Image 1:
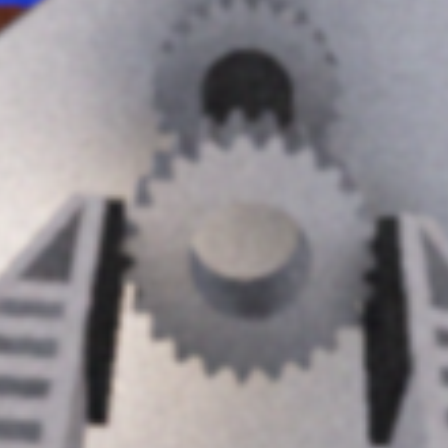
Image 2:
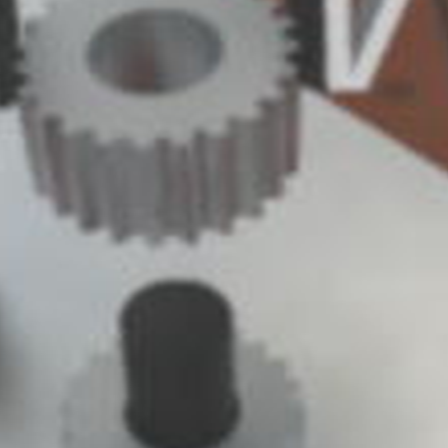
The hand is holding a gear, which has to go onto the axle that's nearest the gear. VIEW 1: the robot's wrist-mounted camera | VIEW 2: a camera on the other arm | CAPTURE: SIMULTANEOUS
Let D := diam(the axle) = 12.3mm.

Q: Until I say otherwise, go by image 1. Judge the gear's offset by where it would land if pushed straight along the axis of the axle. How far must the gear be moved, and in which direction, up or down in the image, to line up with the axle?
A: 9.8 mm up
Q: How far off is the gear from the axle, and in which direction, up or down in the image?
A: 9.8 mm down
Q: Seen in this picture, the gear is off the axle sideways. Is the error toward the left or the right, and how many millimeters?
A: Toward the left, 0.7 mm
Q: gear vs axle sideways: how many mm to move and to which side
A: 0.7 mm, right
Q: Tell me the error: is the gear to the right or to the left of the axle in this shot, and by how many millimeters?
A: To the left, 0.7 millimeters
